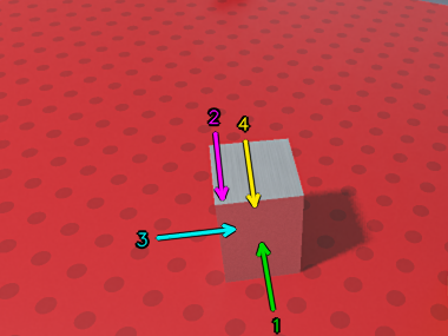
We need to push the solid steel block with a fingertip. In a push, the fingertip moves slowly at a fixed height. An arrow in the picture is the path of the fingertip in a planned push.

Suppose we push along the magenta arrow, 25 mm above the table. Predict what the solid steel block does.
It slides, and turns counterclockwise by about 30° (seen from above).
